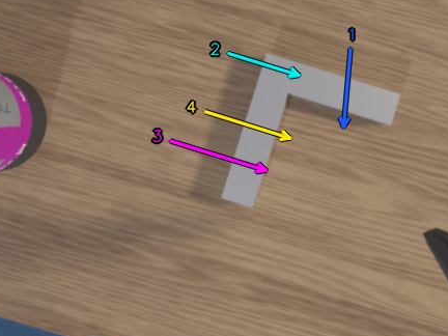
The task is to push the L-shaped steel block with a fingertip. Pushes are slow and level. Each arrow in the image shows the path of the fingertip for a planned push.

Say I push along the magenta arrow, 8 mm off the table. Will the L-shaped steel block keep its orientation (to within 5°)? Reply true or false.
false
